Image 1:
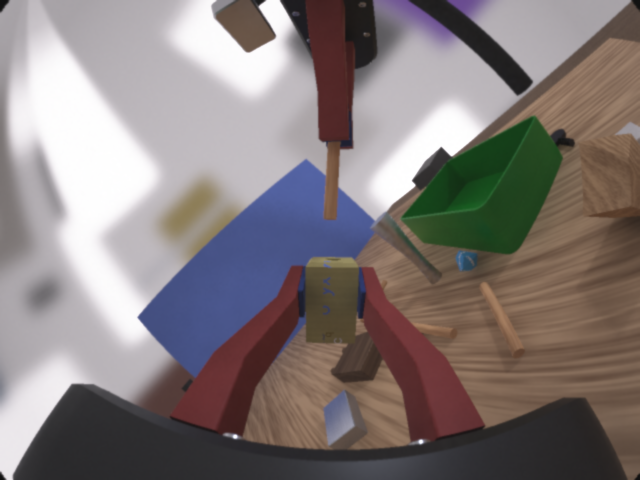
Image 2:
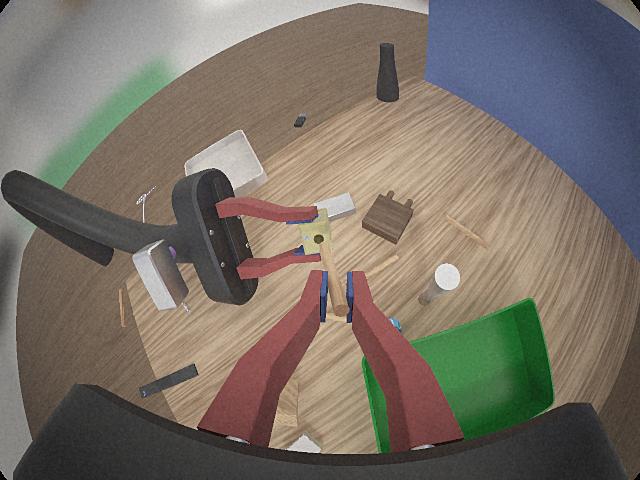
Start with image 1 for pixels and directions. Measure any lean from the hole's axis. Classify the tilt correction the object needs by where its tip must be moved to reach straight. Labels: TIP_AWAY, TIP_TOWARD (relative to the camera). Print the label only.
TIP_AWAY
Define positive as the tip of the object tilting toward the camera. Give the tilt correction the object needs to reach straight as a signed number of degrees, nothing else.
-7
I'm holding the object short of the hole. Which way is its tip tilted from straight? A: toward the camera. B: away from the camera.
A
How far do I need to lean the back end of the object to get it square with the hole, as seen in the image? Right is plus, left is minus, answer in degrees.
-2°
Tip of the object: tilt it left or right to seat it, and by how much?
Right by 2°
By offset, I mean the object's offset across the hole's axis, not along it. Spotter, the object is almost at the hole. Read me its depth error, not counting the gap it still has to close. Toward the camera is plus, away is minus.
-4.8 mm
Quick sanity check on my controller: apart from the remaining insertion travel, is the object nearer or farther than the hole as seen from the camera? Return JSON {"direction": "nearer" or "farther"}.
{"direction": "farther"}
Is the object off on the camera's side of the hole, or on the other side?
the other side
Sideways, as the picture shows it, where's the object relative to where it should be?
Too far left
